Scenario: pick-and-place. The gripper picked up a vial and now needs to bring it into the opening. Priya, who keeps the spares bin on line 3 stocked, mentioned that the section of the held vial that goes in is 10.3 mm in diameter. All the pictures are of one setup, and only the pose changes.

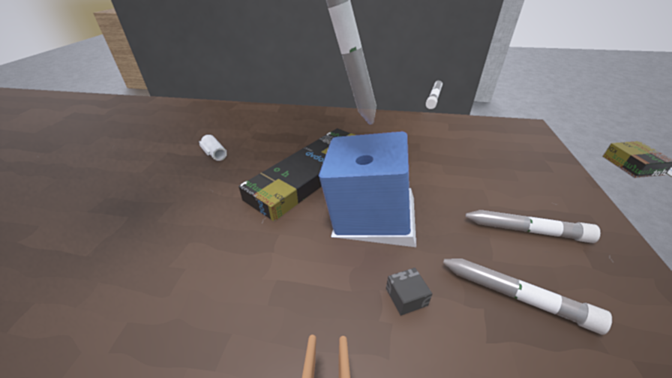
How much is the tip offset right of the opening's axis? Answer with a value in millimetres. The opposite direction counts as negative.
6.7

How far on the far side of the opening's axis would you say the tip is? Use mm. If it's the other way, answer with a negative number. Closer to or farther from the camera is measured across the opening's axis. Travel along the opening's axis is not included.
0.2

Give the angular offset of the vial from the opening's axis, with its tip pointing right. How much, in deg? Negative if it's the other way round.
8

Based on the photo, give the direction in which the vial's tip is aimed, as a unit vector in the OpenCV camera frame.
[0.31, 0.78, 0.55]

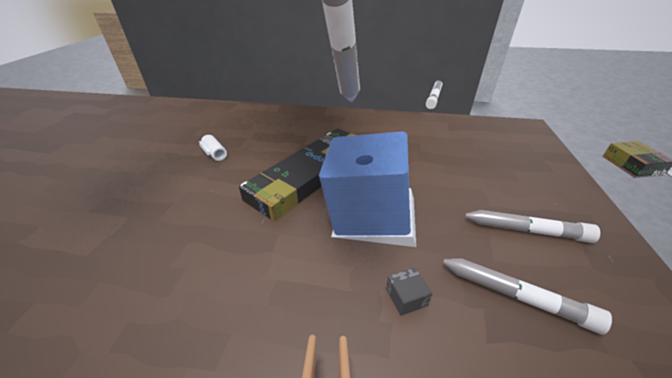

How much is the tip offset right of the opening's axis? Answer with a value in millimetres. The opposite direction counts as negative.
-2.4

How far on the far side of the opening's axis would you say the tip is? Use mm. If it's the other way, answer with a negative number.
-0.9

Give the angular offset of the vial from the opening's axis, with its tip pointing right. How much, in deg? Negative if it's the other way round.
-1

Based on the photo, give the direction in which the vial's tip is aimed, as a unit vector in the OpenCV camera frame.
[0.13, 0.31, 0.94]

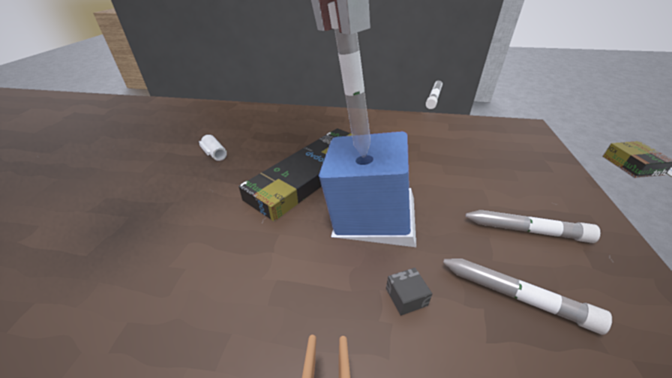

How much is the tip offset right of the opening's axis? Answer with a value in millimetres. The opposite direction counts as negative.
0.0

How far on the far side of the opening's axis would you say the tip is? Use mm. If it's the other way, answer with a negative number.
0.0

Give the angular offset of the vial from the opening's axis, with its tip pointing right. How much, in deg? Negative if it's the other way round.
0

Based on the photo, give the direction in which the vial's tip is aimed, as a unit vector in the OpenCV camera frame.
[0.18, 0.78, 0.60]

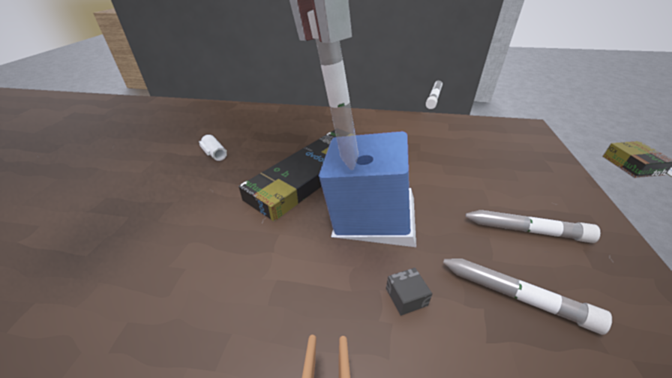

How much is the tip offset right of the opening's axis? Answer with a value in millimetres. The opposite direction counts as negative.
-8.2

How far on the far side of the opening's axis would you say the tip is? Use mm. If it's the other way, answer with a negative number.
-10.9

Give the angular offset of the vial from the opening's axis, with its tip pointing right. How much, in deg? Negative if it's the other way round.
1

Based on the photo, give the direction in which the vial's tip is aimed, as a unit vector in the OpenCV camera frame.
[0.19, 0.78, 0.60]

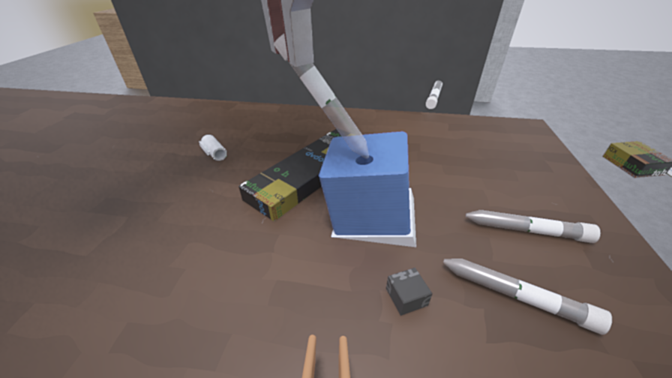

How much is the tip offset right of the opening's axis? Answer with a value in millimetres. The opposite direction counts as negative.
2.0

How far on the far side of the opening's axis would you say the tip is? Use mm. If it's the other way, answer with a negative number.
1.1

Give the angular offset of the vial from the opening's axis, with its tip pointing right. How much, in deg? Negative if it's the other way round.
26

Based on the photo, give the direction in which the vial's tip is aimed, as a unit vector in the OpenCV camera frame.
[0.58, 0.75, 0.30]

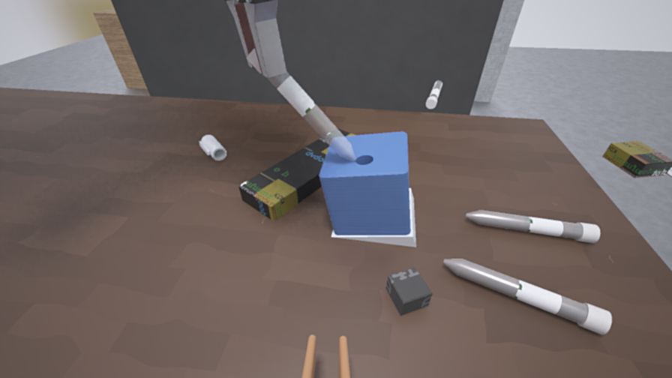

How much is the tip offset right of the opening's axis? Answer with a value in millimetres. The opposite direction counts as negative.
-6.3

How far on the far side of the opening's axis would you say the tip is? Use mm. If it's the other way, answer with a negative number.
0.2

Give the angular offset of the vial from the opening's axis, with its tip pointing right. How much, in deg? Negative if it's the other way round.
31

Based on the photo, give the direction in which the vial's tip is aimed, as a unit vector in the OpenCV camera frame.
[0.66, 0.68, 0.32]

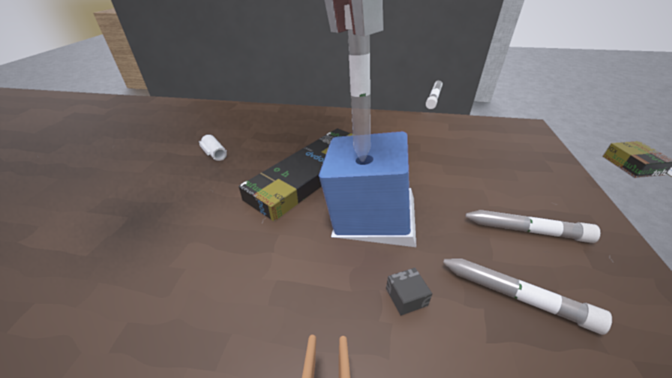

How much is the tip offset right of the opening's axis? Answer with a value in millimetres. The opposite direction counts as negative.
-1.2

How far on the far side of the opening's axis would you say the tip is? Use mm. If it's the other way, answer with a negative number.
-0.8

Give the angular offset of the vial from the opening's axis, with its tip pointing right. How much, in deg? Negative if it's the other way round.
-6

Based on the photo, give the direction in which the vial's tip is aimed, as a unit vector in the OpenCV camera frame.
[0.08, 0.84, 0.54]

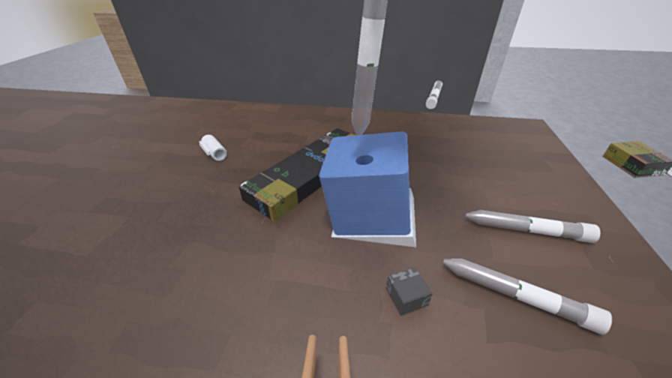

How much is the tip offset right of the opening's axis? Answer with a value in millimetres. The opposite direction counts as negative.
-1.4

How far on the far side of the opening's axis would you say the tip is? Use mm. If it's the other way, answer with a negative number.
0.0

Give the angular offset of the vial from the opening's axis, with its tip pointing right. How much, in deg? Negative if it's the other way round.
-14

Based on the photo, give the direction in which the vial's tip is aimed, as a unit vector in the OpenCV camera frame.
[-0.07, 0.79, 0.61]
